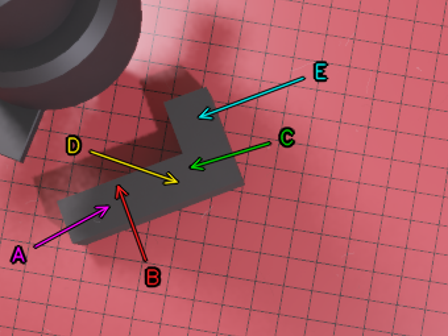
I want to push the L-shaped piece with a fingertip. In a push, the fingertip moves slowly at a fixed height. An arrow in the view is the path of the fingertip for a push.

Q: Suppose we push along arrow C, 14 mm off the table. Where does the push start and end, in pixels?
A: From [269, 143] to [191, 167]

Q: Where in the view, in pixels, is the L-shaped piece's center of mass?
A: [163, 176]

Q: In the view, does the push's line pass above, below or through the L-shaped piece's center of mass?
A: Through it

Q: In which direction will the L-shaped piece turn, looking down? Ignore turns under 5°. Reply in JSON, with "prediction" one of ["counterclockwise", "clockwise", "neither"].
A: {"prediction": "neither"}
